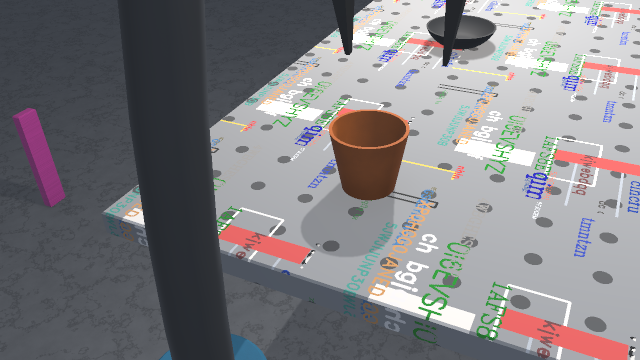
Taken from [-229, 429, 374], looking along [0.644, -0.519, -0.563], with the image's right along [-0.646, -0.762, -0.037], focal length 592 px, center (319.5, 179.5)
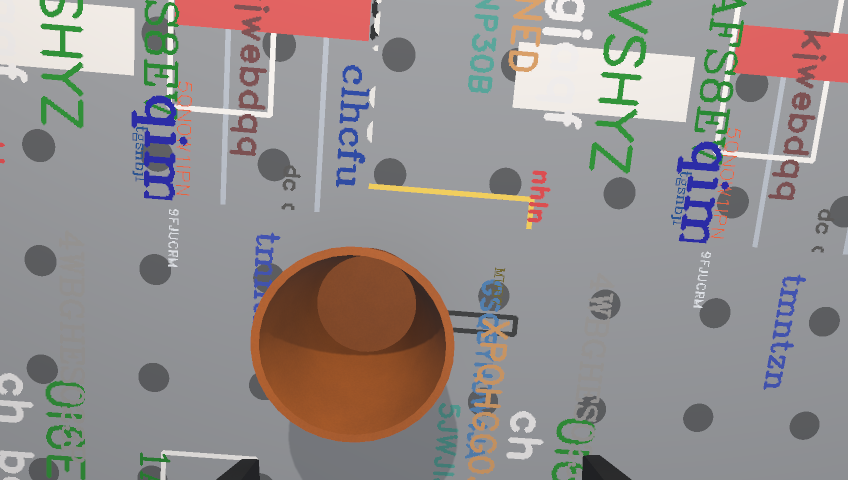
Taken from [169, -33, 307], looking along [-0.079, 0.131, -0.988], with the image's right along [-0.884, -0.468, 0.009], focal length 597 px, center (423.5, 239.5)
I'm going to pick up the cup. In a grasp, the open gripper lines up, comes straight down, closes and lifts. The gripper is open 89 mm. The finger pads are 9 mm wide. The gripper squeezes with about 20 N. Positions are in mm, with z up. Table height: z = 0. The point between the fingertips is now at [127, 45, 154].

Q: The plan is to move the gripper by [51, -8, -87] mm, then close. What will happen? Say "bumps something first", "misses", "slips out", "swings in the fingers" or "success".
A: bumps something first
